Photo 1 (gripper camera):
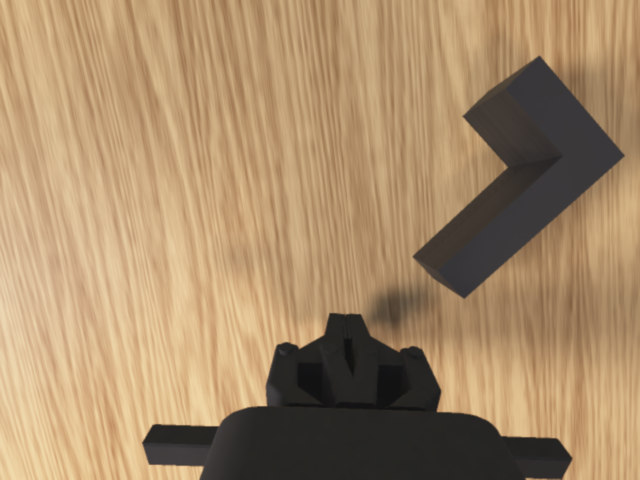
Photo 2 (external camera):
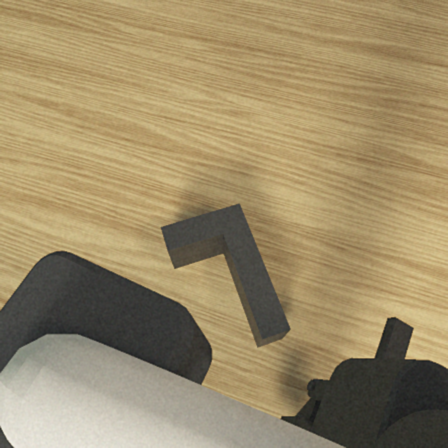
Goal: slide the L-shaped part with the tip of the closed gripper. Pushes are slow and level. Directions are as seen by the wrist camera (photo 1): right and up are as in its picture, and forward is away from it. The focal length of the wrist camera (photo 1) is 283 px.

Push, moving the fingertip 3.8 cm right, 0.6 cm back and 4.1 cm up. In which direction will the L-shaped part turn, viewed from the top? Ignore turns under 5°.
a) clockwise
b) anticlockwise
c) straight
c

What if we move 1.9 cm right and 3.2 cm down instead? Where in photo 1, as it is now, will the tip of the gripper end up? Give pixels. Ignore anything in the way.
(387, 412)
